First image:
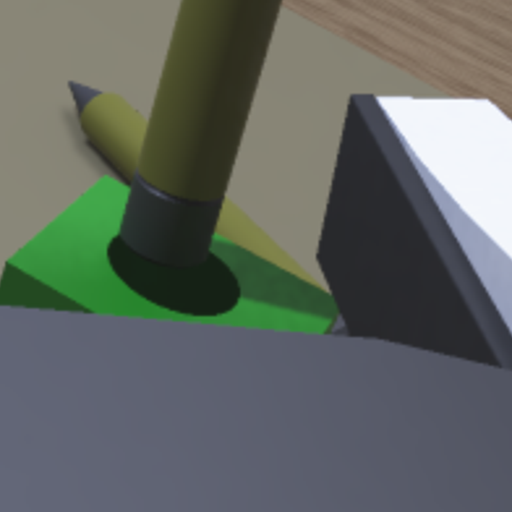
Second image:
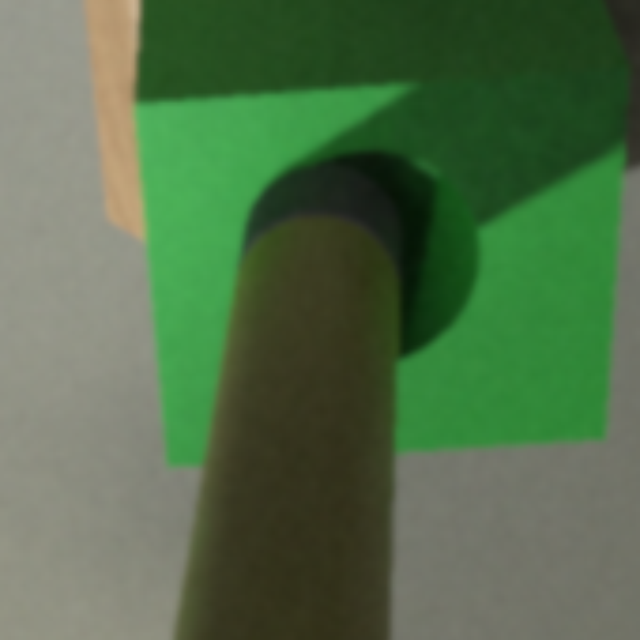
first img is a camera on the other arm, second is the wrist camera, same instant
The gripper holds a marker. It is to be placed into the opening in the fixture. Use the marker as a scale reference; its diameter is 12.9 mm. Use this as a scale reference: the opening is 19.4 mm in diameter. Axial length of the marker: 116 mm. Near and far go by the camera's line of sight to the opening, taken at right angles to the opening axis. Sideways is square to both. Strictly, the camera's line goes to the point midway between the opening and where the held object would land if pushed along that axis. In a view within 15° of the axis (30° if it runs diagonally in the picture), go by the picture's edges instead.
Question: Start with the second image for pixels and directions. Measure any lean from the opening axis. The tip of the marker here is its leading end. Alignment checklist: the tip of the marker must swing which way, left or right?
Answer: left
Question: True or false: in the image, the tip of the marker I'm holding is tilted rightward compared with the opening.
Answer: True
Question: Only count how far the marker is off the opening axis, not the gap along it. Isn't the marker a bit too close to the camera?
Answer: Yes
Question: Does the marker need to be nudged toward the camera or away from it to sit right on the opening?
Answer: Away from it
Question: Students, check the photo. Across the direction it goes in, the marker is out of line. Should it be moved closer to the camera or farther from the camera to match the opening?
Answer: Farther
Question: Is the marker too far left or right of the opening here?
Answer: left
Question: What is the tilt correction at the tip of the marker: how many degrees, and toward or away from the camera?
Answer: 3.4° toward the camera
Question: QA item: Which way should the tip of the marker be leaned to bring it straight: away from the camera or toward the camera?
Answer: The tip should be leaned 3.4° toward the camera.
